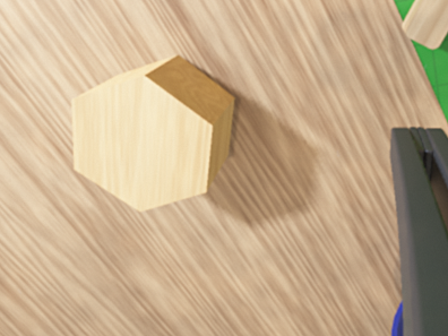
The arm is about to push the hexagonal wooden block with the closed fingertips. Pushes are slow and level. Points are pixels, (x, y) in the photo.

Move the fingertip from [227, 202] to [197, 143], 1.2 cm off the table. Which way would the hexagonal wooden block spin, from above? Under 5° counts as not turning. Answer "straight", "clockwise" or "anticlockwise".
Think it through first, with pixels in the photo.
In the photo, it goes mostly up.
The center of mass is at [159, 131]. Projected to the push's height, it's at [166, 124].
The push's line passes right of the center of mass.
Pushing up, right of the center of mass, turns it counterclockwise.
Answer: anticlockwise
